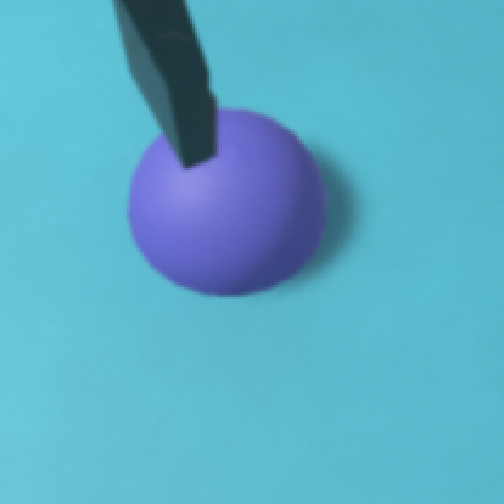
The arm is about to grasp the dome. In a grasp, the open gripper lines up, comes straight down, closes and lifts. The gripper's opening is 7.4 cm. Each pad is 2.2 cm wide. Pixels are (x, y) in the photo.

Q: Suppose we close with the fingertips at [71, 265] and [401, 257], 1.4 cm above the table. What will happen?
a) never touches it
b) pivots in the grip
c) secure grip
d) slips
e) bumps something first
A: d
